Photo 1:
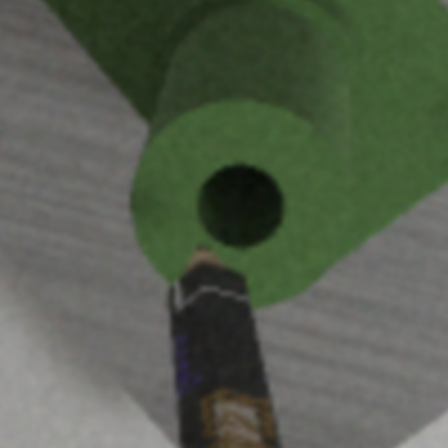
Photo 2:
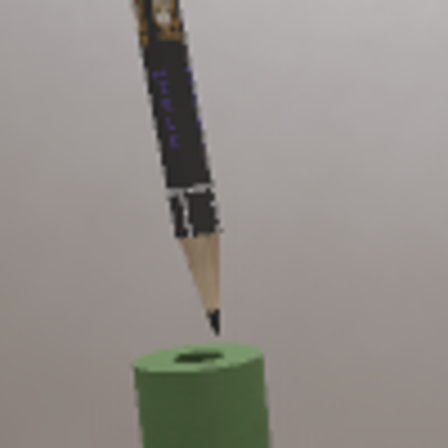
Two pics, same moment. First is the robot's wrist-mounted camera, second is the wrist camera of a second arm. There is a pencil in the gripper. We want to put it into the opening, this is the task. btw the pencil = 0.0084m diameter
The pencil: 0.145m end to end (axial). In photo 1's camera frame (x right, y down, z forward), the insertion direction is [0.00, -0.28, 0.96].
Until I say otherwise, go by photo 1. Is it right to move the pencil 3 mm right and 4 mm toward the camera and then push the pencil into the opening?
Not yet. Swing the pencil's back end 6° left and 4° away from the camera, pivoting on its leading end. Then make that move, and guide it straight in.
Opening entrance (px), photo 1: (240, 206)
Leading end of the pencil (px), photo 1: (202, 248)
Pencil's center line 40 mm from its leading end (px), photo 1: (223, 389)
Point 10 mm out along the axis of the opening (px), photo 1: (235, 239)
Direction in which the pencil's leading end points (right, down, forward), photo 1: [-0.11, -0.22, 0.97]
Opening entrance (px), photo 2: (198, 357)
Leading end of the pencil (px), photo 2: (217, 334)
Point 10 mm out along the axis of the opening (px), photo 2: (192, 301)
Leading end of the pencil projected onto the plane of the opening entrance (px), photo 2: (219, 358)
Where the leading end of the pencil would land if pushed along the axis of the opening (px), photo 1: (204, 234)
